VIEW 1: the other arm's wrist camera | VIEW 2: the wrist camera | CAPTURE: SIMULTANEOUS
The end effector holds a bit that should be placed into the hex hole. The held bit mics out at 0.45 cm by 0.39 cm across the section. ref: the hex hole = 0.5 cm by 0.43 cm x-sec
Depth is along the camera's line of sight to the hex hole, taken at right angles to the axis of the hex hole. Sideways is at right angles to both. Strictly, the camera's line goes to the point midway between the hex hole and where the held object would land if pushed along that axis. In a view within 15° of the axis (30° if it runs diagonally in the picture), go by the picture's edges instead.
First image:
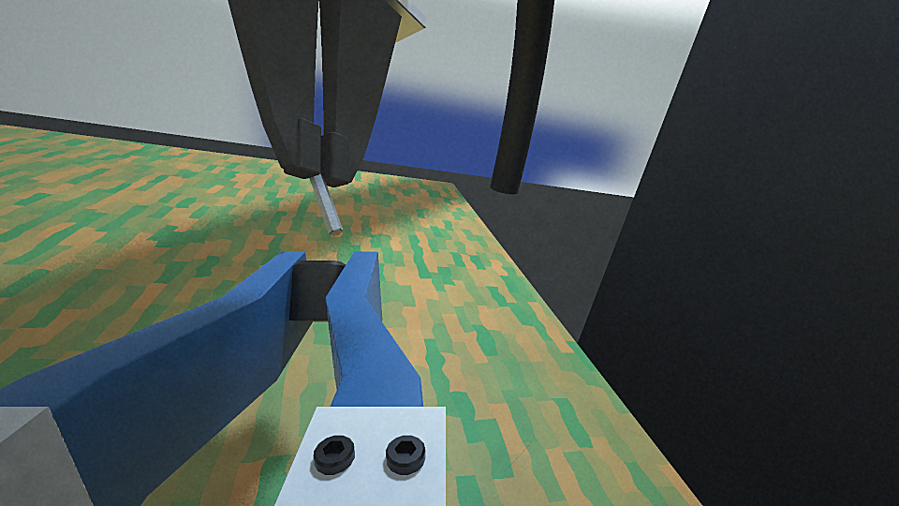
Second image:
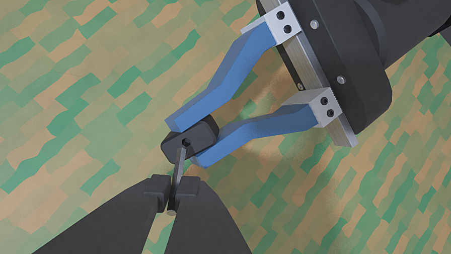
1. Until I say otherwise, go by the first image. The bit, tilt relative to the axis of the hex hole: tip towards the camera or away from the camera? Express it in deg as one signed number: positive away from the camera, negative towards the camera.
-16

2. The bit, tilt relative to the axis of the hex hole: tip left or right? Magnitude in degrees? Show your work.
Tip at [336, 232]
20 mm back along its center line: [317, 180]
If it were straight, that would be at [339, 171]
The difference has a component of 21.7 px left
At about 3.27 px/mm, that's 21.7 / 3.27 = 6.6 mm
Its back end leans asin(6.6 / 20) = 19° that way, so its tip points right
Final answer: right, 19 degrees

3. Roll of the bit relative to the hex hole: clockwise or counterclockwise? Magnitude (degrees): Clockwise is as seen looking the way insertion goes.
Hard to tell from this view: probably between 14 degrees clockwise and 14 degrees counterclockwise. A closer look or another angle would help.

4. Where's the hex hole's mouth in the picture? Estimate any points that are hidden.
[334, 267]

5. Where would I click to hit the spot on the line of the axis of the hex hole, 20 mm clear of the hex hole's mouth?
[337, 204]

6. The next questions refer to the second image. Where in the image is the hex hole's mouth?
[186, 142]

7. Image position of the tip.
[181, 150]

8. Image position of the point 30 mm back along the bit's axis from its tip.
[172, 204]

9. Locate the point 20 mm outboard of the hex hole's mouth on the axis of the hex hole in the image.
[177, 158]

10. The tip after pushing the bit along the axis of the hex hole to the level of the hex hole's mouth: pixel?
[186, 142]

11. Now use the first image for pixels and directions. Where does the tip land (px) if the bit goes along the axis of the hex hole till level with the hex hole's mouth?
[334, 267]
